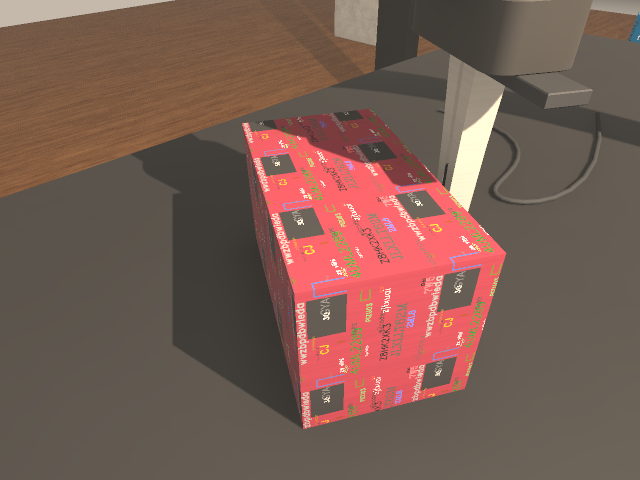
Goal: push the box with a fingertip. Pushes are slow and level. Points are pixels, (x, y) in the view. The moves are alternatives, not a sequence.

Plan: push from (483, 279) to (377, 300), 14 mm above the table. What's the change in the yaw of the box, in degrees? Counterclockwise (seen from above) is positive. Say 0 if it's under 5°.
-9

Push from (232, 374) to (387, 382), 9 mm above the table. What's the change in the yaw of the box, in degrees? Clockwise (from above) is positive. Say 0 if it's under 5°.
-30

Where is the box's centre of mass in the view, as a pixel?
(342, 243)

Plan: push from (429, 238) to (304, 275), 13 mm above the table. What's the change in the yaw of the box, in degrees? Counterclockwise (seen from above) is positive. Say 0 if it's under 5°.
19

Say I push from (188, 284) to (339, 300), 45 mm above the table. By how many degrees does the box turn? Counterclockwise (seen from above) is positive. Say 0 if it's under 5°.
22

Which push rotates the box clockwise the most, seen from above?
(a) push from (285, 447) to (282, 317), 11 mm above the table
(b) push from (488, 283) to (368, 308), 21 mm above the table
(b)
